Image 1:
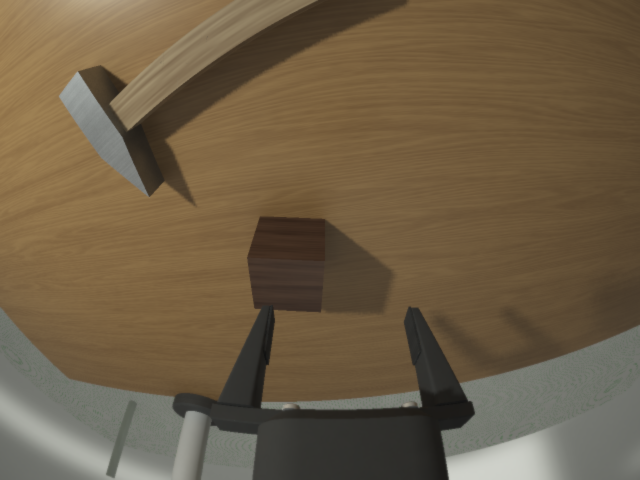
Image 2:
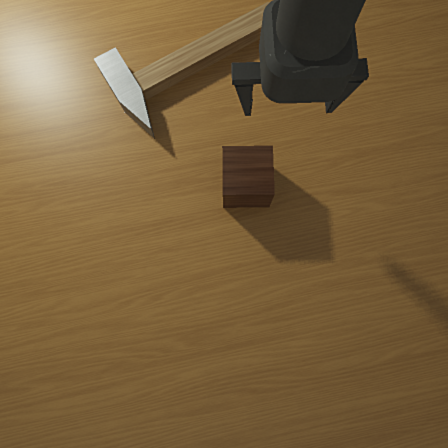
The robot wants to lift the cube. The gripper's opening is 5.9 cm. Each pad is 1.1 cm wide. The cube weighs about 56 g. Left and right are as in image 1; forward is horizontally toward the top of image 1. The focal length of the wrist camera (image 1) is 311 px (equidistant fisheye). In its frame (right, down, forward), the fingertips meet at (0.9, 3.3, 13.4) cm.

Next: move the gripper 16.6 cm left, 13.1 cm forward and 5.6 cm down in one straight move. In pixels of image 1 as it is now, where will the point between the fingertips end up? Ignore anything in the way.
(45, 50)

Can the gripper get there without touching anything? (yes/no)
yes
